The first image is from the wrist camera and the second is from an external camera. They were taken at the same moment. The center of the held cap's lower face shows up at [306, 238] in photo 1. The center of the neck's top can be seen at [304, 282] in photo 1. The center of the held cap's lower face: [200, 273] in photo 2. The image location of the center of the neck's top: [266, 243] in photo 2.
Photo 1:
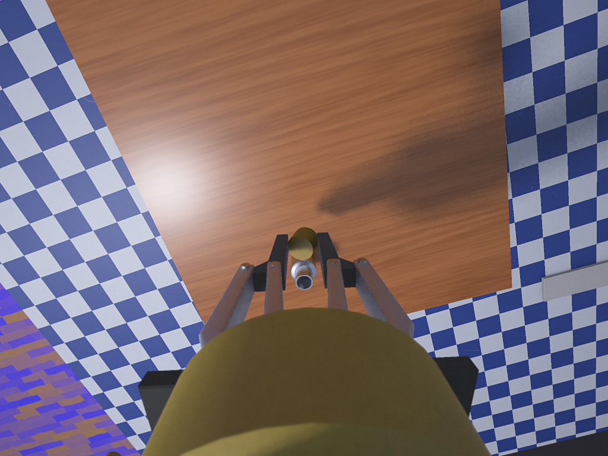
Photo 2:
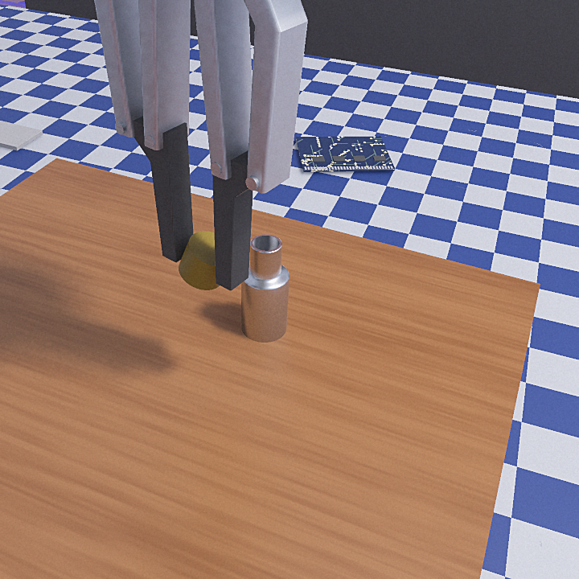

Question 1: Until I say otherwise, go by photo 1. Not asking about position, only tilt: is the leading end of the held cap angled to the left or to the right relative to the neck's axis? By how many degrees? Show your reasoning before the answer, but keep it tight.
Leading end at [306, 238]
10 mm back along its center line: [302, 245]
If it were straight, that would be at [307, 243]
The difference has a component of 5.0 px to the left
At about 1.45 px/mm, that's 5.0 / 1.45 = 3.4 mm
Its rear end leans asin(3.4 / 10) = 20° that way, so its leading end points to the right
Answer: 20° right

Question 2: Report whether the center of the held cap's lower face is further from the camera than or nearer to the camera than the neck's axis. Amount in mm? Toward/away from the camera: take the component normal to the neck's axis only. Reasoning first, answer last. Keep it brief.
Photo 1: leading end at [306, 238], neck at [304, 282]
Photo 2: leading end at [200, 273], neck at [266, 243]
Let g be the gap along the axis, d the offset away from photo 1's camera, and s the offset to the right in photo 1
s ≈ 3.7 mm
In photo 1 it looks -31.2 mm out along the axis: 0.5 g + 0.86 d - 0.01 s = -31.2
In photo 2 it looks -12.7 mm out along the axis: 0.82 g + 0.46 d + 0.34 s = -12.7
Solving: g = 4.9 mm, d = -39.1 mm
Answer: 39.1 mm nearer

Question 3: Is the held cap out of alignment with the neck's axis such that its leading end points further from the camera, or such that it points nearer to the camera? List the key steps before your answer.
Leading end at [306, 238]
10 mm back along its center line: [302, 245]
If it were straight, that would be at [307, 243]
The difference has a component of 1.5 px further from the camera
At about 1.34 px/mm, that's 1.5 / 1.34 = 1.1 mm
Its rear end leans asin(1.1 / 10) = 6° that way, so its leading end points nearer to the camera
Answer: Nearer

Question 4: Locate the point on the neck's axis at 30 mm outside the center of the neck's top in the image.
[305, 305]

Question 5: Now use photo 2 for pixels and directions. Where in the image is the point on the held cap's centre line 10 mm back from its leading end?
[208, 256]

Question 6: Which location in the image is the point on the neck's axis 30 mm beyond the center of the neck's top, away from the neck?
[267, 183]

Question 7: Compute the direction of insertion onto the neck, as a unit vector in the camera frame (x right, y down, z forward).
[-0.04, 0.78, 0.63]

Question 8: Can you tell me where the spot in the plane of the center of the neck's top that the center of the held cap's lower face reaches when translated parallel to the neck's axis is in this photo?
[201, 282]

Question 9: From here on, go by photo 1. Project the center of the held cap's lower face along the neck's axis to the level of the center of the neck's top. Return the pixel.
[306, 236]
